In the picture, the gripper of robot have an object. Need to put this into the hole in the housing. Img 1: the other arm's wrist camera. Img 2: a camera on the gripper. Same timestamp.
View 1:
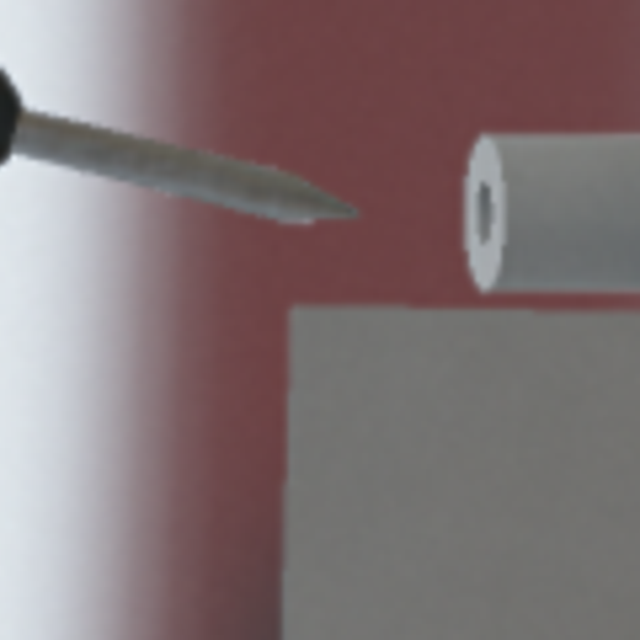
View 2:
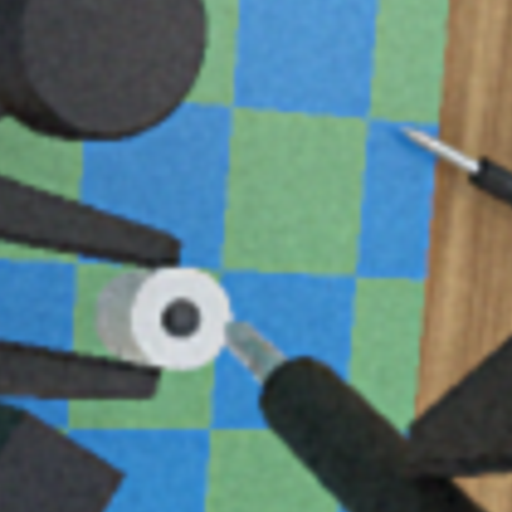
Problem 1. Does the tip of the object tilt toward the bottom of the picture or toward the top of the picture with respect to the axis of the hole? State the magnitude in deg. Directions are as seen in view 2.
Up, 15 degrees

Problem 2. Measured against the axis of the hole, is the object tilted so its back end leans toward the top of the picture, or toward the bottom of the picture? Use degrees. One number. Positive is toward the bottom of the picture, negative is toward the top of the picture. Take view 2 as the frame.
15

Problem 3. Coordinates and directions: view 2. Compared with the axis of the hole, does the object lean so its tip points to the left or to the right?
Left

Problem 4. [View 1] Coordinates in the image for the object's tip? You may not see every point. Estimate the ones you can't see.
[358, 214]

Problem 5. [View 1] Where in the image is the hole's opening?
[484, 213]

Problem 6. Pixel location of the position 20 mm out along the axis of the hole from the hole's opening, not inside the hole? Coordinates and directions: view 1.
[216, 213]

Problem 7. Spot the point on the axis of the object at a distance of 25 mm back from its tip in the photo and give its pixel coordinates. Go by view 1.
[27, 133]

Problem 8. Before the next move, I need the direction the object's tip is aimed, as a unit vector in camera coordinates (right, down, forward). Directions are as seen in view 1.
[0.96, 0.24, 0.15]

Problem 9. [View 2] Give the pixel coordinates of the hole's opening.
[181, 318]

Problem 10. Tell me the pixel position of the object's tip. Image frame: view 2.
[226, 323]

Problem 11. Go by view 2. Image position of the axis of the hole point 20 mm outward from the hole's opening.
[216, 320]

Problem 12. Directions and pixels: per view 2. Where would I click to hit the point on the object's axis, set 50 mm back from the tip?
[373, 471]

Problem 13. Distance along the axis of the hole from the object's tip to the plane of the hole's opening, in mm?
9 mm

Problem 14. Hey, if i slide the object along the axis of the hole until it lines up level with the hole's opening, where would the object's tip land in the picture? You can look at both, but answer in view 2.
[210, 322]

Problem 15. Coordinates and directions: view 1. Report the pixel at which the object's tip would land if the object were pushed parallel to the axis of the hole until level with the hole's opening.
[472, 214]
